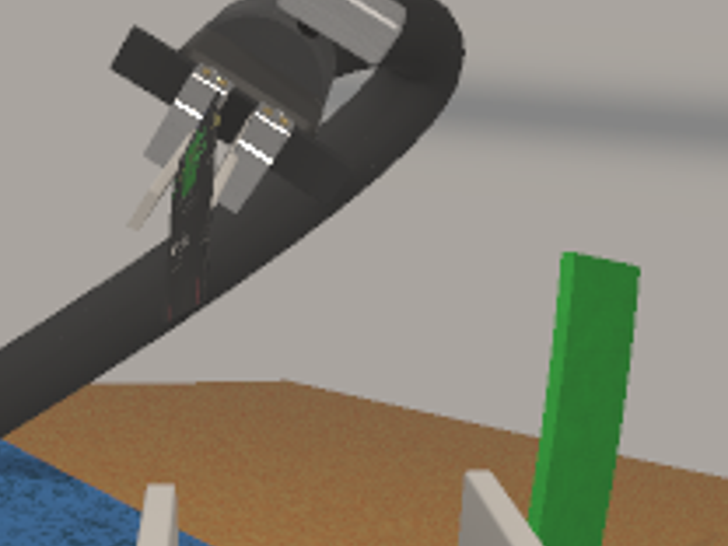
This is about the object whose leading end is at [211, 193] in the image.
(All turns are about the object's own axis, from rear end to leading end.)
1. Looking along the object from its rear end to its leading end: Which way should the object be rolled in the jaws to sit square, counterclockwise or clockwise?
counterclockwise
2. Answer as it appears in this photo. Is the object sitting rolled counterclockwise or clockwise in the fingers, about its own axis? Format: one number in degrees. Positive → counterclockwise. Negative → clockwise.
27
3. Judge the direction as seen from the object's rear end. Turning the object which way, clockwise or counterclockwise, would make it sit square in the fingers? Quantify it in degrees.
27° counterclockwise
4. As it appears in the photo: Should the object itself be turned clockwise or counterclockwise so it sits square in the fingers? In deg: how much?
27° clockwise
